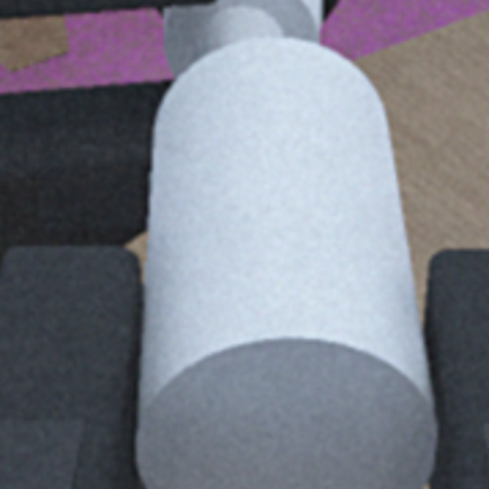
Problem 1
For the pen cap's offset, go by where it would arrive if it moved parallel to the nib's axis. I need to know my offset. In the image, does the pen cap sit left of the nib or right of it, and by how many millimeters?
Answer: Right of it, 2.6 mm
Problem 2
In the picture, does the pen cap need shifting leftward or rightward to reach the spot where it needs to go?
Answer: It needs shifting leftward.
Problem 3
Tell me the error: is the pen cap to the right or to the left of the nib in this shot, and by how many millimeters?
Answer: To the right, 2.6 millimeters
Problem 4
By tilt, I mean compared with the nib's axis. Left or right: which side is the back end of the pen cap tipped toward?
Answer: Right
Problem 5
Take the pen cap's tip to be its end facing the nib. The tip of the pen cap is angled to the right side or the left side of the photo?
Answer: It is angled to the left side.
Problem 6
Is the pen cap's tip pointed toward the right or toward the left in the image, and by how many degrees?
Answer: Toward the left, 2°
